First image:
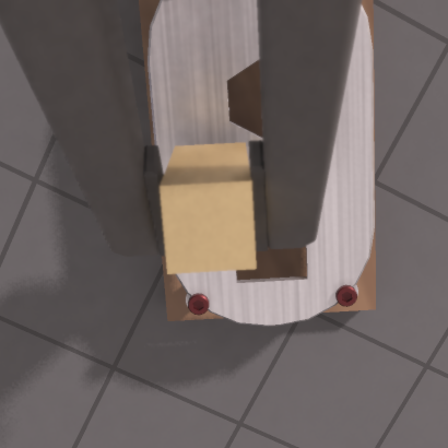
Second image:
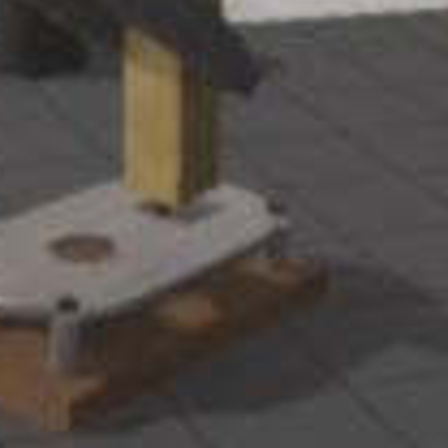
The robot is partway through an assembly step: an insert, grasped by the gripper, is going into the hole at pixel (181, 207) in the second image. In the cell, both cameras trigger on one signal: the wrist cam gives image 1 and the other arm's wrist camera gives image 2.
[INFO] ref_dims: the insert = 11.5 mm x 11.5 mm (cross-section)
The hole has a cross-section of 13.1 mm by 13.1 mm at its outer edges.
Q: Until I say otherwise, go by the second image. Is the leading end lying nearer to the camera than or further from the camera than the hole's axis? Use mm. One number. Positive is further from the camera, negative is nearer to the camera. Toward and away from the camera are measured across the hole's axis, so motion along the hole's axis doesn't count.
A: -17

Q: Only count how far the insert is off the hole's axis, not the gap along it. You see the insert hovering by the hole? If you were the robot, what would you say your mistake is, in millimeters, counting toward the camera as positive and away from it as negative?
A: +17 mm

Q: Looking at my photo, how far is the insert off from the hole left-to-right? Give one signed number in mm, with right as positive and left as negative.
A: -2 mm
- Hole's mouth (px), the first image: [270, 246]
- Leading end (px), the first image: [212, 179]
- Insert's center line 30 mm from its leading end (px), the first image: [209, 219]
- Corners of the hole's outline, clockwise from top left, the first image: [232, 213], [305, 209], [307, 279], [236, 283]
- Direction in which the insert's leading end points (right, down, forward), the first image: [-0.05, -0.30, 0.95]
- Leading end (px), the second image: [171, 188]
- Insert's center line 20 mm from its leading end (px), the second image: [173, 76]
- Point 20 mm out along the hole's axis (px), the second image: [185, 101]
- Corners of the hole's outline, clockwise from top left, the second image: [130, 208], [175, 189], [232, 206], [187, 226]
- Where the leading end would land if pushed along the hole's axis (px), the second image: [169, 243]
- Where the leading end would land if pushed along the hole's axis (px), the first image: [214, 168]
